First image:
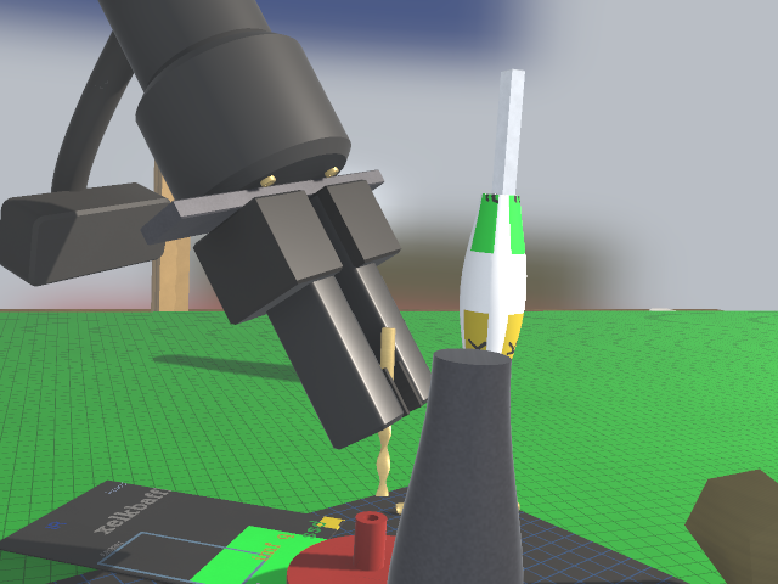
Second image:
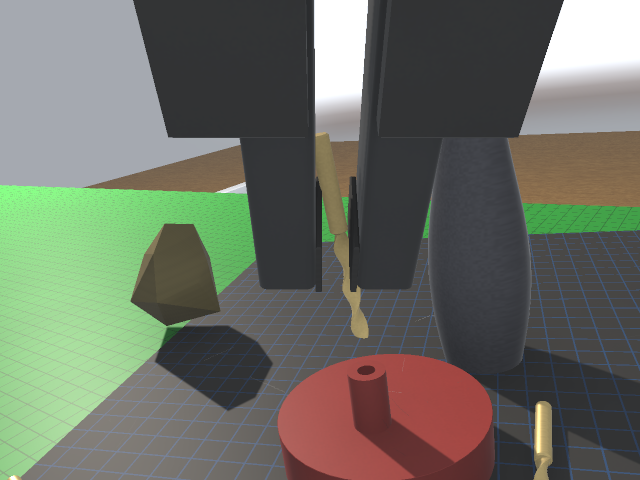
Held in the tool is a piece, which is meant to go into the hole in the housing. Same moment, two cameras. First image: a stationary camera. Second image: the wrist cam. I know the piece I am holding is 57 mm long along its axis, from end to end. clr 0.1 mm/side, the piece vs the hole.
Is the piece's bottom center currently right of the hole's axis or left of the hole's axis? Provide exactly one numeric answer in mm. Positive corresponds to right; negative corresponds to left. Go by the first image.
3.2
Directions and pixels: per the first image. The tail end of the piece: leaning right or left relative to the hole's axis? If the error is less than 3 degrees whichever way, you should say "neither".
neither
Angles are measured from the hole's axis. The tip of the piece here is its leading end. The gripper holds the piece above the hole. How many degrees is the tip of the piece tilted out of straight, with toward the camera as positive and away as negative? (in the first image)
+6.0°
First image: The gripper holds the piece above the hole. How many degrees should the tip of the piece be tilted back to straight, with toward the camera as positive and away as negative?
-6.0°
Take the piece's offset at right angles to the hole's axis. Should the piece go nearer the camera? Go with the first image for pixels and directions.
No
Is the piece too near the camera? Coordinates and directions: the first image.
Yes
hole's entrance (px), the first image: (371, 517)
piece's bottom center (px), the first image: (382, 495)
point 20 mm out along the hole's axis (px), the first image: (374, 460)
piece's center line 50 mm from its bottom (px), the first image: (387, 347)
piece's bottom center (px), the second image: (361, 335)
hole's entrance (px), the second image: (366, 370)
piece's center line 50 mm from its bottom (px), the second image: (324, 161)
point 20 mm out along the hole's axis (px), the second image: (358, 303)
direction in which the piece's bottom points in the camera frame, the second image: [0.21, 0.91, 0.36]
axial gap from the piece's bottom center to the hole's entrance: 8.7 mm
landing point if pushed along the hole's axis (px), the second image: (364, 363)
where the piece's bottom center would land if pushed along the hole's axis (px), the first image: (380, 520)
